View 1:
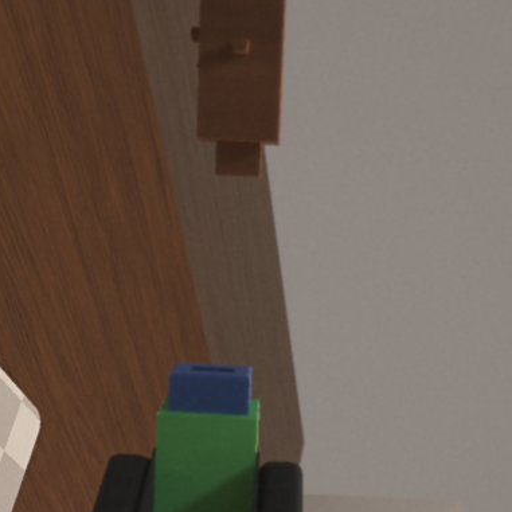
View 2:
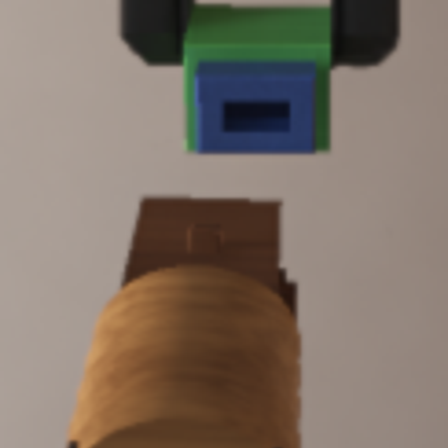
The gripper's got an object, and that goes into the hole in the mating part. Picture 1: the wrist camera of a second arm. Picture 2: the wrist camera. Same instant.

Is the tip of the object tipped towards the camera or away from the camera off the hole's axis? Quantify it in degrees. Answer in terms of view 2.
0 deg
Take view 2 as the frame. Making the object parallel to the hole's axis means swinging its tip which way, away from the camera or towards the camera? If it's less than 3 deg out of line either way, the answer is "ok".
ok
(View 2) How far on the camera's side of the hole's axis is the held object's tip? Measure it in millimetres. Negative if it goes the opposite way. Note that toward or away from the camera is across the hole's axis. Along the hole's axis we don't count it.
-0.4
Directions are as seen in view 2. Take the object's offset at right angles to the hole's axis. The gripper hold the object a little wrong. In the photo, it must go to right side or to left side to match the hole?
Right side
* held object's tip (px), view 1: (238, 176)
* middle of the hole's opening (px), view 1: (212, 369)
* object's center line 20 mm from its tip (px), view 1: (243, 32)
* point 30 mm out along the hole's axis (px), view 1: (220, 171)
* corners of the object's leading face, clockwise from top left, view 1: (215, 174), (259, 177), (260, 177), (217, 175)
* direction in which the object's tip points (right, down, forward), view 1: [-0.05, 0.98, 0.20]
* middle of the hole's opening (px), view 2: (256, 116)
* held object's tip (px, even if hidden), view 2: (213, 216)
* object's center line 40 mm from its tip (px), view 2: (188, 412)
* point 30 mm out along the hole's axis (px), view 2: (244, 217)
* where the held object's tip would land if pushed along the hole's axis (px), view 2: (229, 117)
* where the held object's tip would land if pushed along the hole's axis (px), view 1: (229, 370)
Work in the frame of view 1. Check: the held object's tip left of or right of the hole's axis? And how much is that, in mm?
right, 2.7 mm
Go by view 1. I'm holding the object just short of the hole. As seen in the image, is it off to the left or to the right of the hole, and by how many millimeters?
To the right, 2.7 mm
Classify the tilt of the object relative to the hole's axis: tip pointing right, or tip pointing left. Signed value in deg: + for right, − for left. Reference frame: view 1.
1
